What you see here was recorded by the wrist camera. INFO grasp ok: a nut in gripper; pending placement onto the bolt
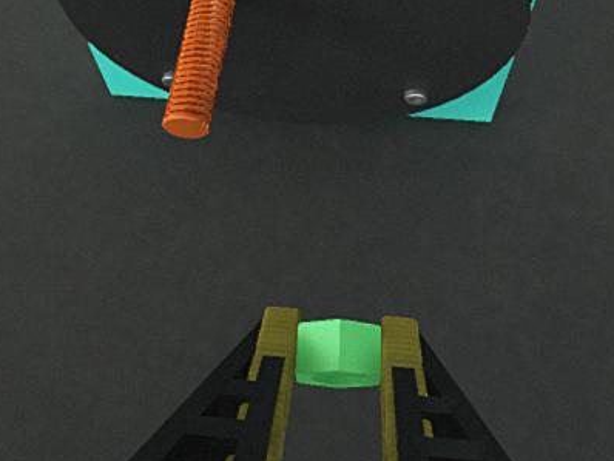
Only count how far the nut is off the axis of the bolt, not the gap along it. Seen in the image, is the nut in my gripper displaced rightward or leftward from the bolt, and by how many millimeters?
Rightward, 29.0 mm
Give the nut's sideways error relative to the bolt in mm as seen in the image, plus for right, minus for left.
+29.0 mm
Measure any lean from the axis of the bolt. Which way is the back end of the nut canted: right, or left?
It's canted right.
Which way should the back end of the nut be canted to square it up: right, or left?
It should be canted left.
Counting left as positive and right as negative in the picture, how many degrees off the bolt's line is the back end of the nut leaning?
-3°
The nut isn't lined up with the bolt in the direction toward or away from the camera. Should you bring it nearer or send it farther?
Nearer
